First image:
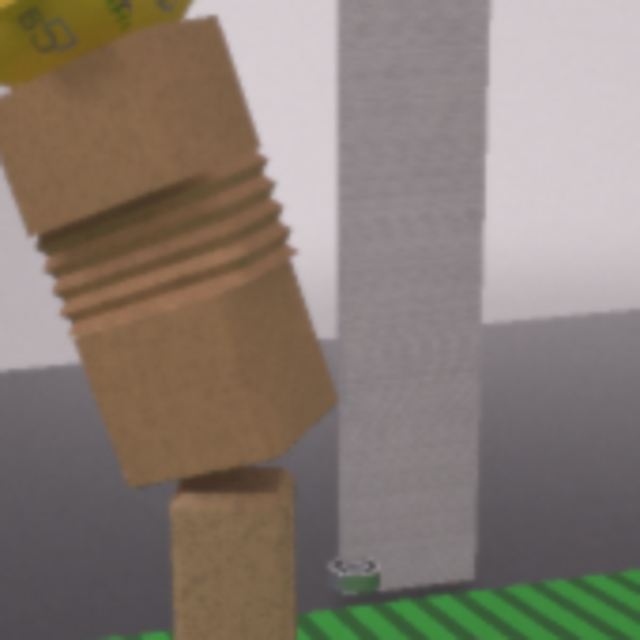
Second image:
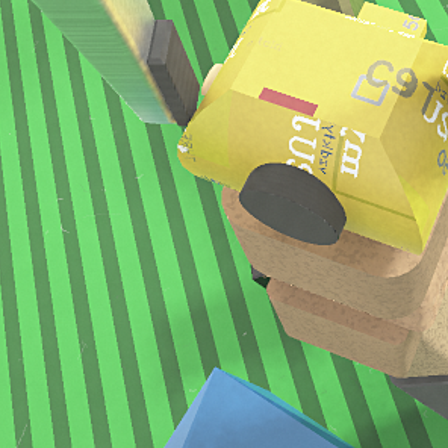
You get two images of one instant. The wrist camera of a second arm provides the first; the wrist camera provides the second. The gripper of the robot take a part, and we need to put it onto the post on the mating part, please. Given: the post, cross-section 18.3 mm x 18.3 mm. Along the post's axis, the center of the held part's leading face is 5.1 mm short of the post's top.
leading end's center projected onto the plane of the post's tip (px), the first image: (235,475)
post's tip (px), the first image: (233,479)
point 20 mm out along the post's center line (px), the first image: (230,353)
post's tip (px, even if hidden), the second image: (377,293)
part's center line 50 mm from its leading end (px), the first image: (125,136)

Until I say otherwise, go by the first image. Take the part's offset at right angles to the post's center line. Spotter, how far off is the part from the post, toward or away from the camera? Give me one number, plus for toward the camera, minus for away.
-2 mm

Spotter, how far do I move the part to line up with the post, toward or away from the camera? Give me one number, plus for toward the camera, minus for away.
+2 mm
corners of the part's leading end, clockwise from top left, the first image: (124,491), (198,432), (343,399), (279,459)

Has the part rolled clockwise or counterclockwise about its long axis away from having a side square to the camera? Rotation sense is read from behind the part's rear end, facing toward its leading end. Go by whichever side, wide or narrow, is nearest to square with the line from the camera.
clockwise

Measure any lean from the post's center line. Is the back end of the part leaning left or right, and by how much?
Left, 17.5°
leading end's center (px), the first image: (234,444)

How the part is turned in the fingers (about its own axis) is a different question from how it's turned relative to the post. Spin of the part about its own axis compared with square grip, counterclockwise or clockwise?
clockwise
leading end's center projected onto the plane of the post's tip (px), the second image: (376,302)
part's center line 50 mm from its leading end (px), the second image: (351,197)

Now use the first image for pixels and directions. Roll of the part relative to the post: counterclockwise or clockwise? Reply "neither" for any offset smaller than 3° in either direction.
clockwise
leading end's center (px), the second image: (368,295)

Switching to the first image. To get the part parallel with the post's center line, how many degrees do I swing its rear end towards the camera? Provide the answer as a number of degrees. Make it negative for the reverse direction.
+1.4
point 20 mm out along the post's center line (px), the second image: (342,262)
